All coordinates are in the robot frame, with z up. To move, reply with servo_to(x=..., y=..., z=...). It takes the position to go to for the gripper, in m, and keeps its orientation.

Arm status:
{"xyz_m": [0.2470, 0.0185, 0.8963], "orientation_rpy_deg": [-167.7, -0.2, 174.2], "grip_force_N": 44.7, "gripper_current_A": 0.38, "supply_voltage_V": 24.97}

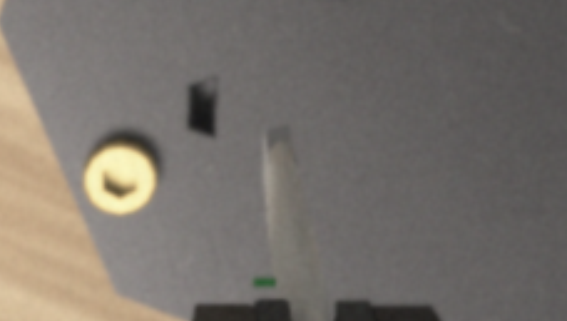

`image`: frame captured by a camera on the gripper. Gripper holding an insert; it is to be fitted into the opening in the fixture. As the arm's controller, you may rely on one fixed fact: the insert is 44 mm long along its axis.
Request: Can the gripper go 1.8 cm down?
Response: servo_to(x=0.2470, y=0.0185, z=0.8783)
